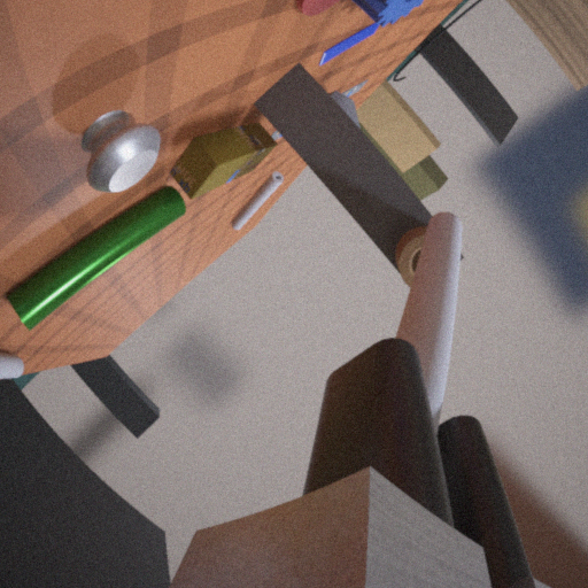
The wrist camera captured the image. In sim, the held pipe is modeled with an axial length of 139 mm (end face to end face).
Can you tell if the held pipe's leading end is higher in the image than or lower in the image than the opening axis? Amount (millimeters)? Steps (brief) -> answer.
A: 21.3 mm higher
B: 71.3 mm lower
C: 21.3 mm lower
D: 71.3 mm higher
Tip at [445, 227], opening at [429, 264]
Gap along the axis ≈ 8.6 mm
Pushed straight in, it lands at [441, 224]
Its miss has a component of 39.9 px up in the image
Scale that way ≈ 1.87 px/mm
Offset = 39.9 / 1.87 = 21.3 mm
So: A
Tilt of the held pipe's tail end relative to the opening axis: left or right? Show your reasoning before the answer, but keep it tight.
Tip at [445, 227]
50 mm back along its center line: [435, 282]
If it were straight, that would be at [473, 252]
The difference has a component of 32.4 px left
At about 2.58 px/mm, that's 32.4 / 2.58 = 12.6 mm
Its tail end leans asin(12.6 / 50) = 15° that way, so its tip points right
So: left
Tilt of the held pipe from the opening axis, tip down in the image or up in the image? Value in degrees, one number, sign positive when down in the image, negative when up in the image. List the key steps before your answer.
Tip at [445, 227]
50 mm back along its center line: [435, 282]
If it were straight, that would be at [473, 252]
The difference has a component of 33.4 px down in the image
At about 2.62 px/mm, that's 33.4 / 2.62 = 12.7 mm
Its tail end leans asin(12.7 / 50) = 15° that way, so its tip points up in the image
So: -15
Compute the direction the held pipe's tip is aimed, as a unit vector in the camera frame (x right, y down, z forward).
[0.35, -0.44, 0.83]
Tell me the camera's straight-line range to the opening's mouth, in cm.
19.3 cm
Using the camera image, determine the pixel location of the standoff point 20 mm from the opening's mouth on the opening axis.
[435, 275]
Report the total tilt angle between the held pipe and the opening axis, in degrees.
21°
